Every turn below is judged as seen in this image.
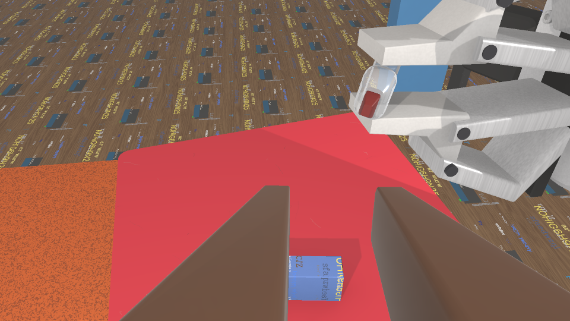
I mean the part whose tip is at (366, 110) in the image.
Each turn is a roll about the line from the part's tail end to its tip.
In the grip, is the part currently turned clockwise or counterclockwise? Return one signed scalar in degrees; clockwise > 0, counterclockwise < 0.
10
